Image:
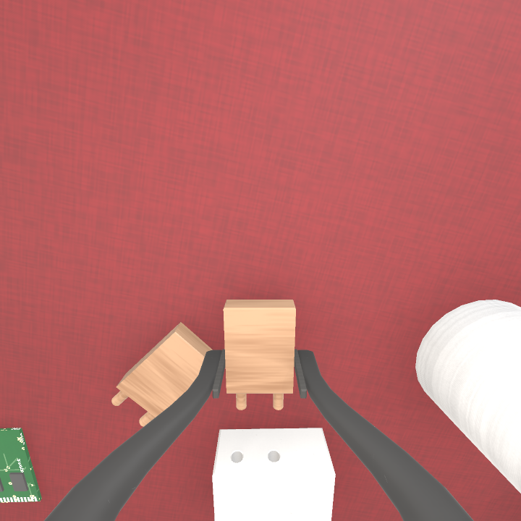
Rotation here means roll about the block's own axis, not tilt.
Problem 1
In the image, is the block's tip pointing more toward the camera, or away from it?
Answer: Away
